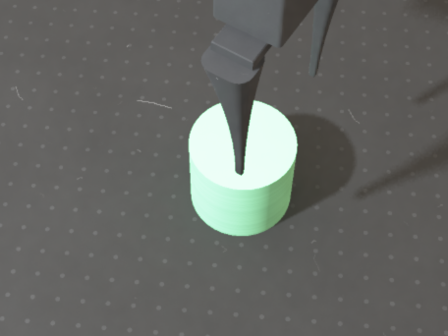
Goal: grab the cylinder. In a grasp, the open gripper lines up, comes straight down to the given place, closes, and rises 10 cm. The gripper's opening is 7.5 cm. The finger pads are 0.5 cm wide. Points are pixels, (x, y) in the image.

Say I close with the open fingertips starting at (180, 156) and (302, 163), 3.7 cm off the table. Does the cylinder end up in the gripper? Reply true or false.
true
